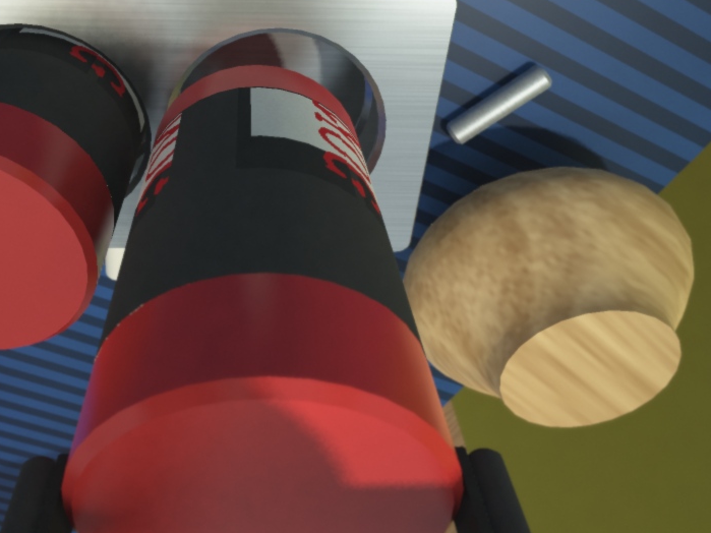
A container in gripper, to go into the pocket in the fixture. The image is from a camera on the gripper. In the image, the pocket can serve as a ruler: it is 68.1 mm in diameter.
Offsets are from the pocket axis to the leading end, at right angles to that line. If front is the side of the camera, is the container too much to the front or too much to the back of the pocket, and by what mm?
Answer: Too much to the back, 2 mm.
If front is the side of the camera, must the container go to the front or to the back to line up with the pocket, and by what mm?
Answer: To the front, 2 mm.
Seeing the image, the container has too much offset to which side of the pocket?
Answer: The left
